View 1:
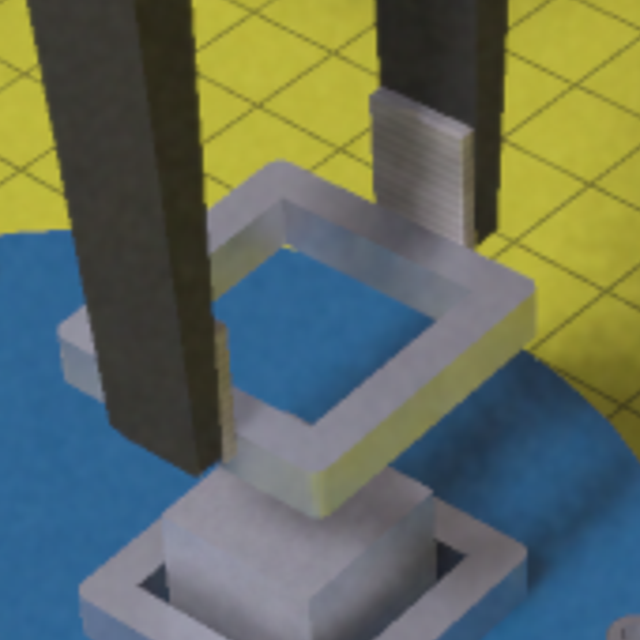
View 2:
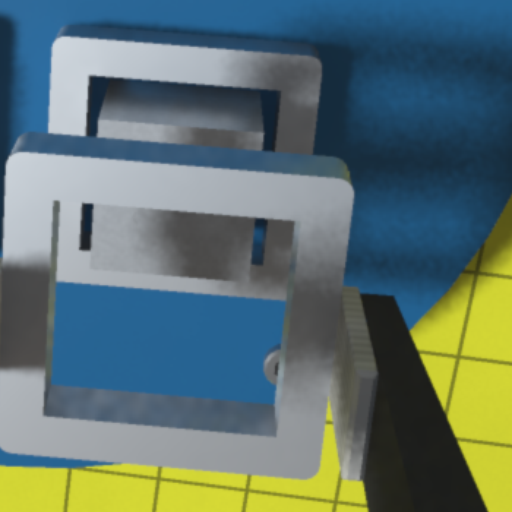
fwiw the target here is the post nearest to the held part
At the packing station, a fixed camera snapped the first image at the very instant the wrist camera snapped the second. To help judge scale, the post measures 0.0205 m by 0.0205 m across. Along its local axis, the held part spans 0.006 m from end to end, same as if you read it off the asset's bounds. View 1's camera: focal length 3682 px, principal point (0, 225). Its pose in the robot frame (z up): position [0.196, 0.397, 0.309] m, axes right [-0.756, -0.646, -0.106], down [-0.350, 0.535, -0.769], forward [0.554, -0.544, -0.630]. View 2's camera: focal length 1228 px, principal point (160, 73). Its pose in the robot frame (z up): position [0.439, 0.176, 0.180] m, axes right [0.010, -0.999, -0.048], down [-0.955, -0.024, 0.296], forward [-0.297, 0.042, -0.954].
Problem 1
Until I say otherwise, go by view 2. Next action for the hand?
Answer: It's lined up and straight, so push it straight on.
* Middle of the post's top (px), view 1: (296, 502)
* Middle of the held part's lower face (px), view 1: (299, 355)
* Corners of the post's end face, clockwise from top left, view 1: (160, 515), (285, 411), (433, 490), (308, 600)
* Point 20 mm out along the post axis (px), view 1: (285, 362)
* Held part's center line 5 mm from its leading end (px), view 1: (296, 318)
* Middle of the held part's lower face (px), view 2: (170, 293)
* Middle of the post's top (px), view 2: (174, 202)
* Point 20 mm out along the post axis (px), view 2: (168, 274)
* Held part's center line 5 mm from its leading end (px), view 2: (168, 315)
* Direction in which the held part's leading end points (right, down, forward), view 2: [0.05, -0.29, 0.96]
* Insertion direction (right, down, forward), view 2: [0.05, -0.30, 0.95]
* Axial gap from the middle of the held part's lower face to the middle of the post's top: 21.5 mm
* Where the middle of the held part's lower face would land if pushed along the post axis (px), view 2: (177, 214)
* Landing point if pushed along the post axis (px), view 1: (310, 507)
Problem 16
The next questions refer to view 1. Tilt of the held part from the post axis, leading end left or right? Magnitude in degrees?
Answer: 0°
